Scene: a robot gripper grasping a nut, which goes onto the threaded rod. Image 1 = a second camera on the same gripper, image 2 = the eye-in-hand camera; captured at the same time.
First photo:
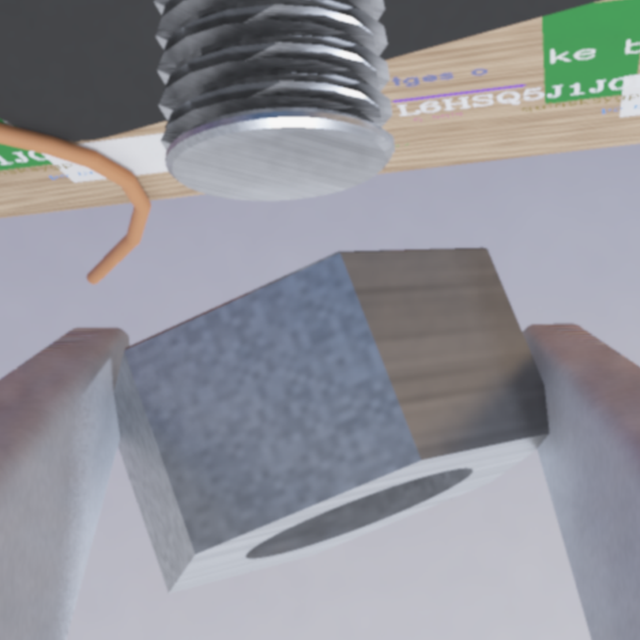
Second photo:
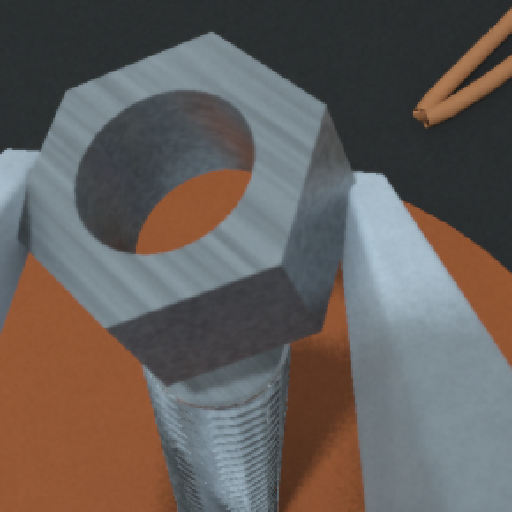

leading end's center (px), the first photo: (291, 332)
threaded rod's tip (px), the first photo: (279, 166)
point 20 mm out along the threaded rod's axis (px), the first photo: (291, 359)
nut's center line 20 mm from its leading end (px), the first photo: (358, 510)
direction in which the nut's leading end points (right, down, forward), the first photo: [-0.35, -0.91, 0.21]
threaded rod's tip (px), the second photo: (214, 334)
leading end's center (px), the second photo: (214, 242)
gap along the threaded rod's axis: 15.7 mm
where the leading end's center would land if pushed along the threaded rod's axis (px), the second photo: (217, 292)
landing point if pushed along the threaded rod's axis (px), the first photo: (282, 189)
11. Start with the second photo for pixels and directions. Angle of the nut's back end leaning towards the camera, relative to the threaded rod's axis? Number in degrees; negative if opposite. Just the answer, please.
0
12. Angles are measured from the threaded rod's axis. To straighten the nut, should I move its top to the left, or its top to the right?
Top to the right
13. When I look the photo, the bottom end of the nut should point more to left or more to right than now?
left
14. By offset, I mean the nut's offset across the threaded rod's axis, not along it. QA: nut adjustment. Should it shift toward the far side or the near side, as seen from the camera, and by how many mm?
Near side, 7.2 mm
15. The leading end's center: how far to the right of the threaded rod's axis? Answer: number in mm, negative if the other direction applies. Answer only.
+0.9
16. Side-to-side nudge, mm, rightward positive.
-0.9 mm
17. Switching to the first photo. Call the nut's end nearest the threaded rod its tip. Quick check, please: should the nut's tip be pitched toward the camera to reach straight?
Yes
